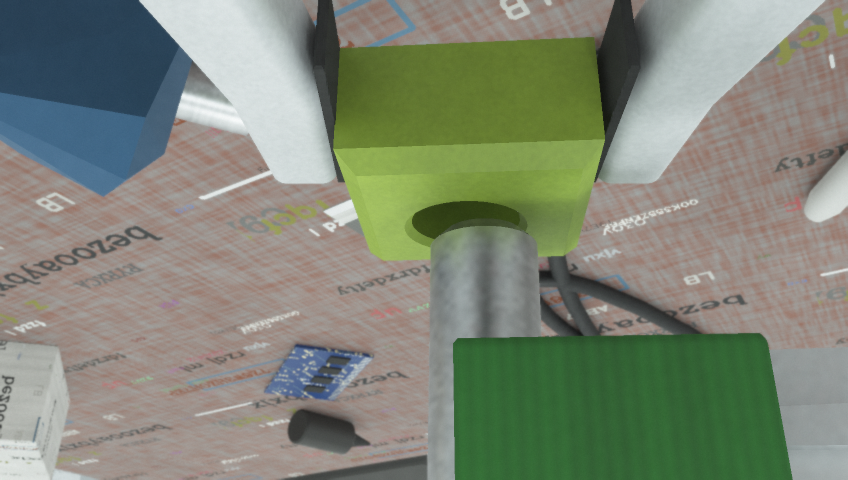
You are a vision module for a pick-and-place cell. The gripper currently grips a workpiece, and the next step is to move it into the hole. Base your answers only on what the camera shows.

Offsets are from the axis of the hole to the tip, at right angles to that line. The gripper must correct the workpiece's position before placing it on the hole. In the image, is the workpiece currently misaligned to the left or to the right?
To the right
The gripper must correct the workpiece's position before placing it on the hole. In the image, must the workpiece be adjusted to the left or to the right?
To the left
